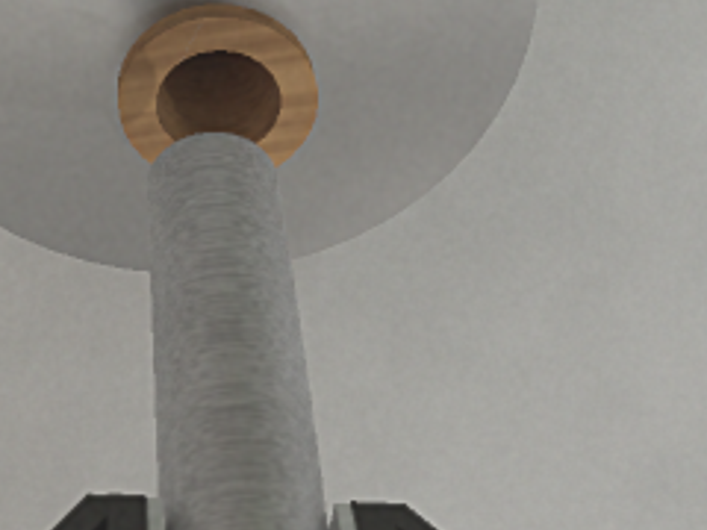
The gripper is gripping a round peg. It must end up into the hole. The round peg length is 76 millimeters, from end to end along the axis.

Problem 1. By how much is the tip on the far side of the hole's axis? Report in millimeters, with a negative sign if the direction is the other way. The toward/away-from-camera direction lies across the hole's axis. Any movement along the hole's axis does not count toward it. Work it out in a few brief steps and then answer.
Tip at (212, 184), hole at (218, 104)
Gap along the axis ≈ 18.1 mm
Pushed straight in, it lands at (201, 103)
Its miss has a component of 2.9 px toward the camera
Scale that way ≈ 6.67 px/mm
Offset = 2.9 / 6.67 = 0.4 mm
Answer: -0.4
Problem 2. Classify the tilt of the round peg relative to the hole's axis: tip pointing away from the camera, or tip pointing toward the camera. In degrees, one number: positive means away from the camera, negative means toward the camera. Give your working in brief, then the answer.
If it were straight, the round peg would be seen about 35° from end-on
It's seen about 38° from end-on
Its tail end leans 38 - 35 = 3° away from the camera, so its tip points toward the camera
Answer: -3
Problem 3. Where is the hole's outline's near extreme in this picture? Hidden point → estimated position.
(211, 50)
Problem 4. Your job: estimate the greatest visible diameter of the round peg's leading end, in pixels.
131 px
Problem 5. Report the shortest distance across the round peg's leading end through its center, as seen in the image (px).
101 px
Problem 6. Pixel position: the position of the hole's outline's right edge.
(281, 97)
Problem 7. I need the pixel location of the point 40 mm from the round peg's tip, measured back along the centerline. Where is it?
(237, 454)
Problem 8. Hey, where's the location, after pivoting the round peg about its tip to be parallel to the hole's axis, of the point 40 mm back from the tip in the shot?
(241, 439)
